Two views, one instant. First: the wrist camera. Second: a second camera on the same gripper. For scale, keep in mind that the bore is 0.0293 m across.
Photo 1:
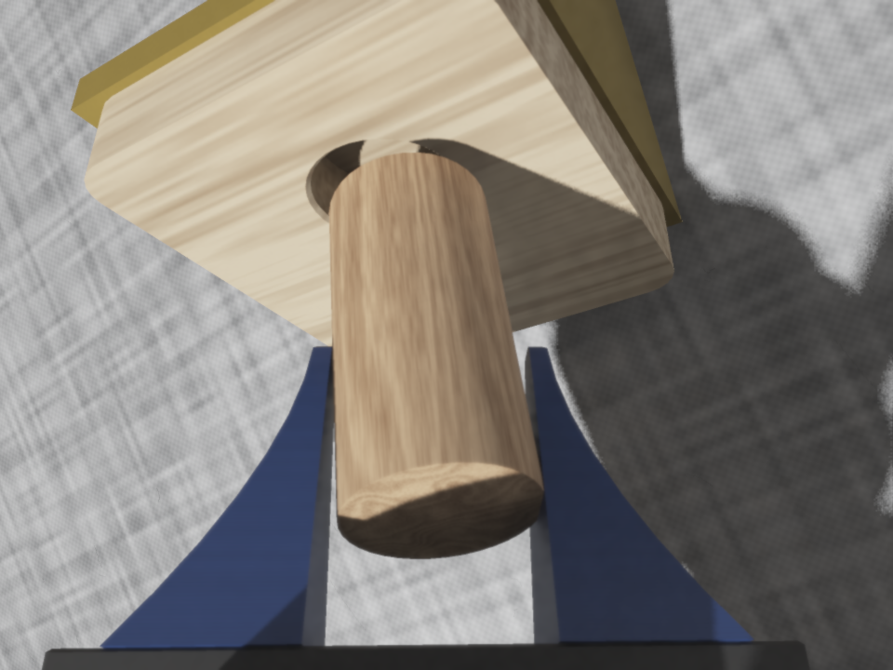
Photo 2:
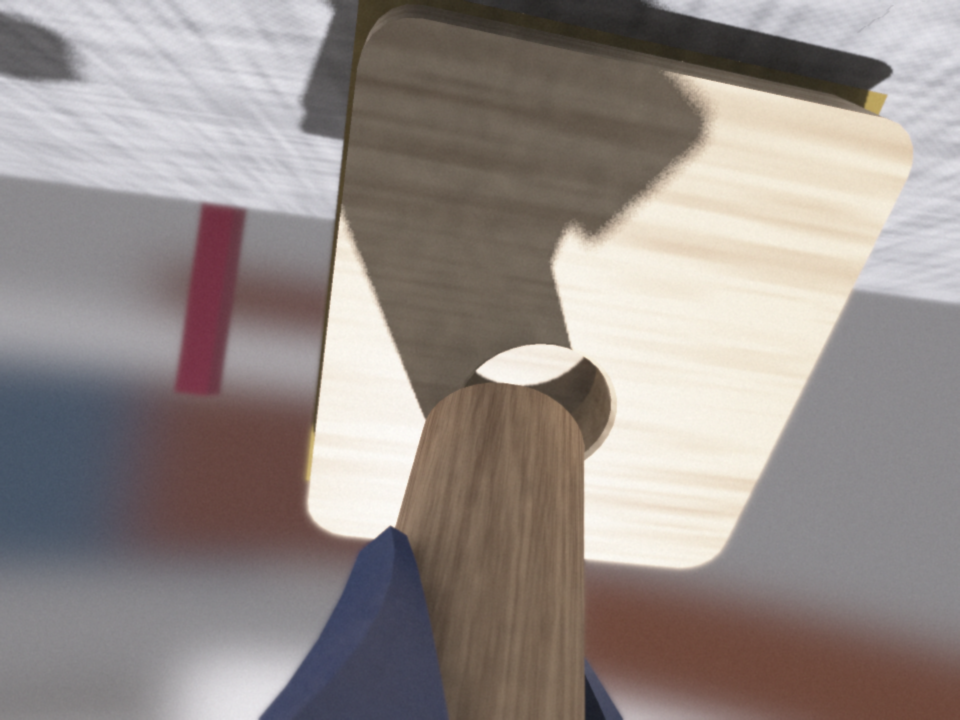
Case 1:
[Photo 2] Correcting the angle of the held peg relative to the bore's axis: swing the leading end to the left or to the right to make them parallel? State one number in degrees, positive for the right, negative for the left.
-11

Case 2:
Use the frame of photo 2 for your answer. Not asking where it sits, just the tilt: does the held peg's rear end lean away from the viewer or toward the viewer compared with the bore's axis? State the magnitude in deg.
1 degree away

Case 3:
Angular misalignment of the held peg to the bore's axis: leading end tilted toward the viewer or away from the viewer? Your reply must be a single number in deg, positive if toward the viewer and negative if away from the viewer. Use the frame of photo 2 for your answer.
1

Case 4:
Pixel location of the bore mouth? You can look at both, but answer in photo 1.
(385, 193)

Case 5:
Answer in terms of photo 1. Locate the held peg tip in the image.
(408, 215)

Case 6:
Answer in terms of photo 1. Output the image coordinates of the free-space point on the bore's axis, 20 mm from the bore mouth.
(382, 279)

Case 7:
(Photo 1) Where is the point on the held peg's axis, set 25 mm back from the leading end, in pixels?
(420, 318)

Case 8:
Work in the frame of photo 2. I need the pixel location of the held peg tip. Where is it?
(502, 449)

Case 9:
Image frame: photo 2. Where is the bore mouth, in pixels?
(535, 414)

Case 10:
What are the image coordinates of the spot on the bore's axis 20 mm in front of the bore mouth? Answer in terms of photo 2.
(551, 484)

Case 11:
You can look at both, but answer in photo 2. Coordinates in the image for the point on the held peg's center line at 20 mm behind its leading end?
(490, 533)

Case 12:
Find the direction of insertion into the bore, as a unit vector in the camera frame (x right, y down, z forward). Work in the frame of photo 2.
[-0.07, -0.51, 0.86]

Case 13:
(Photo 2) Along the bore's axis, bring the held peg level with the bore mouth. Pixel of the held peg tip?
(497, 418)

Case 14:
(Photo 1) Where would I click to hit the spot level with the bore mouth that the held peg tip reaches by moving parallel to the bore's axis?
(409, 175)
